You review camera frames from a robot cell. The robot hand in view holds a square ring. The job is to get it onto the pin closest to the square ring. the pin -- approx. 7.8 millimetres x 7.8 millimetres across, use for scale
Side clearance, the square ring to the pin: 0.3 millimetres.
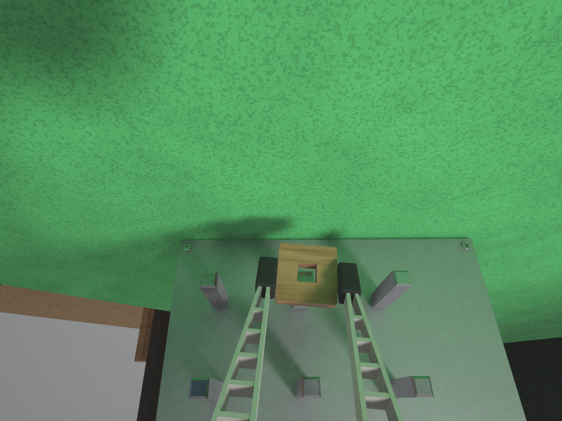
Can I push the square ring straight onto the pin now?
Not yet. Roll the square ring 4.8° counterclockwise, as seen from its back end. Then slide it straight on.
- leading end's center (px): (305, 277)
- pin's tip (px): (305, 278)
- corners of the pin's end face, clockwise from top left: (299, 272), (311, 272), (312, 284), (299, 284)
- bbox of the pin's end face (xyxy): [299, 272, 312, 284]
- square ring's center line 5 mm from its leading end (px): (307, 273)
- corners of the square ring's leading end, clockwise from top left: (279, 248), (334, 252), (335, 308), (274, 303)
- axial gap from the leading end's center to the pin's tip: 1.8 mm
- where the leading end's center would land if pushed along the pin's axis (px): (305, 278)
